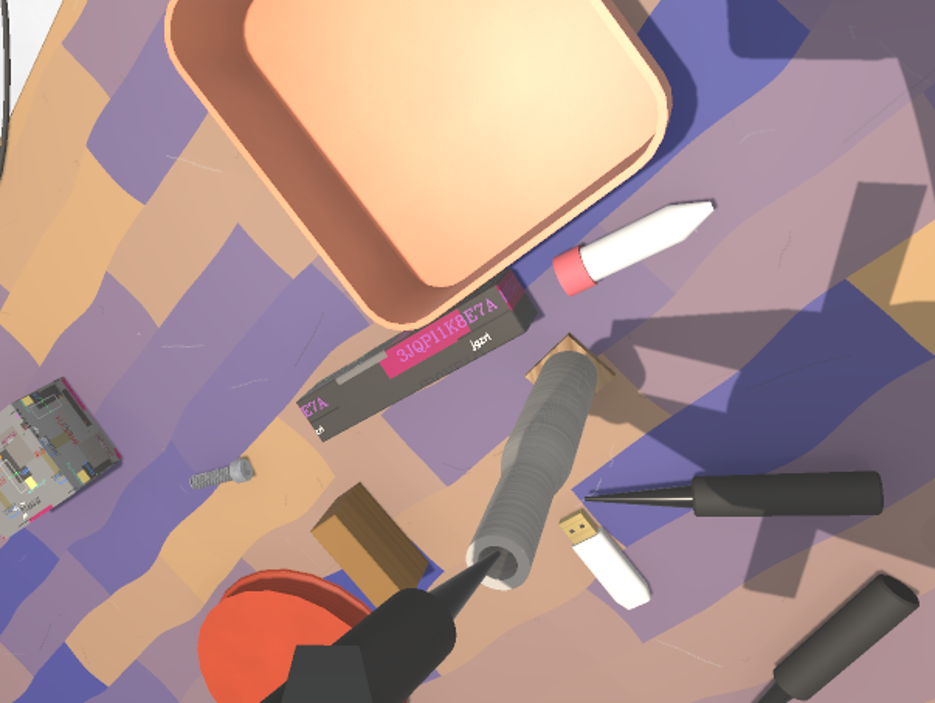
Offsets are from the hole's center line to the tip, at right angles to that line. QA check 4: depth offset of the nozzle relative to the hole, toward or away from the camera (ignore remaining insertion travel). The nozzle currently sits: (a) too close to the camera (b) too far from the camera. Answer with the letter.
a
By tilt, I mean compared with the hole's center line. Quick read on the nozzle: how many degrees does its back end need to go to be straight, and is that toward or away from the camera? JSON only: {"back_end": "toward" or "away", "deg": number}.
{"back_end": "away", "deg": 6}
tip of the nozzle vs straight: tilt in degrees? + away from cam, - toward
+6°
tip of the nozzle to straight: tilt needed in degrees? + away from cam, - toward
-6°
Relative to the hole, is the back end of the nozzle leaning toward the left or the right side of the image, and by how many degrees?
Toward the left side, 13 degrees
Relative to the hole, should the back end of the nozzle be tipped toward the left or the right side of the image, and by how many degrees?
Toward the right side, 13 degrees
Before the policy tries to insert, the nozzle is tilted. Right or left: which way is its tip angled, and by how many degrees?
Right, 13 degrees
